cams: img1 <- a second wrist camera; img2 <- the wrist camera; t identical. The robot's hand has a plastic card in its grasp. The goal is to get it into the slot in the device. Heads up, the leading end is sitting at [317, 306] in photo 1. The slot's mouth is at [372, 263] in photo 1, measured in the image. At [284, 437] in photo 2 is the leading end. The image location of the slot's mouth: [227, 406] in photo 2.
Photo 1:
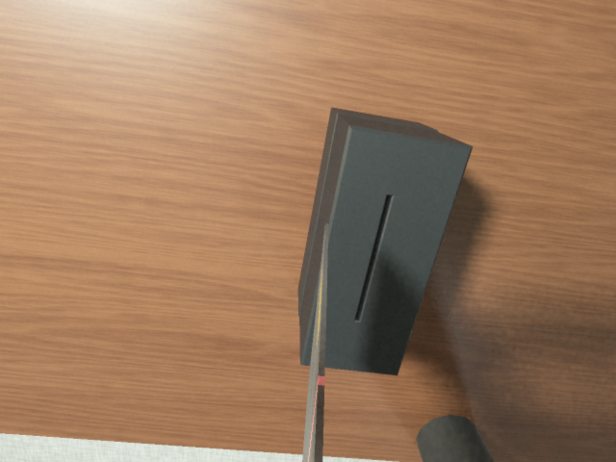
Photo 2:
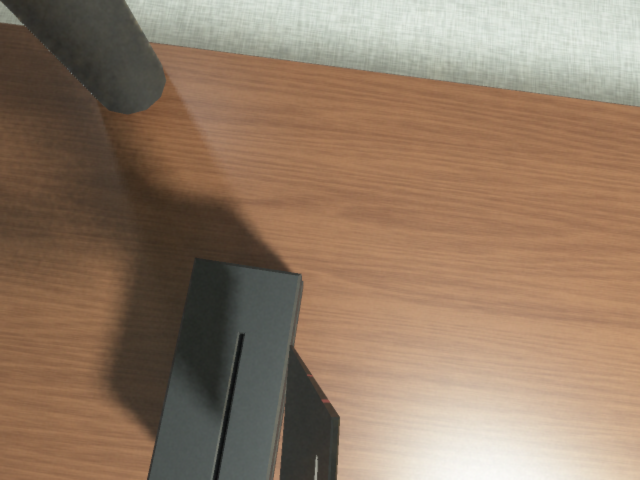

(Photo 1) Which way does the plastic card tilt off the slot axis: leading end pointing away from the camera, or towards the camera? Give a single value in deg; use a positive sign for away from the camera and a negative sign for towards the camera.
2

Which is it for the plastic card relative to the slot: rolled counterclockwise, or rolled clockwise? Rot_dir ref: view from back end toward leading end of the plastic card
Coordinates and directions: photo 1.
Counterclockwise

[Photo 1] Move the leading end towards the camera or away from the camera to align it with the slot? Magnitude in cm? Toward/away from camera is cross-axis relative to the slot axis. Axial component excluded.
Away, 0.83 cm

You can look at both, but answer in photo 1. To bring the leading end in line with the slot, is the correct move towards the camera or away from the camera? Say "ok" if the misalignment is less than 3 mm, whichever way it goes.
Away

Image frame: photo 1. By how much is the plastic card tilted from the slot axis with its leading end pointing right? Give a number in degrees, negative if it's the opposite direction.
5

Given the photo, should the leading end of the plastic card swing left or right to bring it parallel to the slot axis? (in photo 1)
Left
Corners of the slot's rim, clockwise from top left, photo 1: [387, 197], [391, 198], [359, 320], [355, 319]
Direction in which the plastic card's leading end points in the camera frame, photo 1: [0.06, -0.36, 0.93]
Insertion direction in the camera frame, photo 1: [-0.03, -0.38, 0.92]
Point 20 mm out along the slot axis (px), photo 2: [216, 420]
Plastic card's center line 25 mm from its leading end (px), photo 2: [287, 470]
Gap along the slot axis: 3.27 cm
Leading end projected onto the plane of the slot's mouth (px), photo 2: [288, 412]
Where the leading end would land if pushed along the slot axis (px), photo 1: [313, 257]

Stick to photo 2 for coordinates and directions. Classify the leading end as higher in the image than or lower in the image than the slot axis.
Lower
